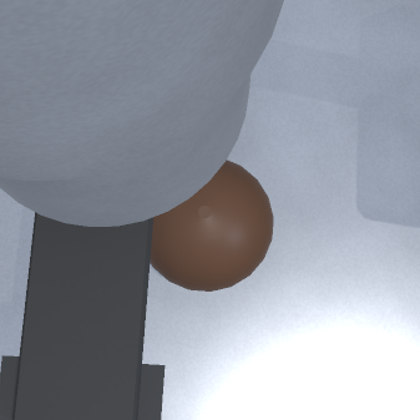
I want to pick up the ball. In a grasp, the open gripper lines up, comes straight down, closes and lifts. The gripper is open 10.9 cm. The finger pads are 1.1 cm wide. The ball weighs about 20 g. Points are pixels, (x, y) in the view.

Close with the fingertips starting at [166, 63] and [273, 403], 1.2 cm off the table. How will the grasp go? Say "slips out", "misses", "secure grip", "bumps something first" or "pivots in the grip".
secure grip
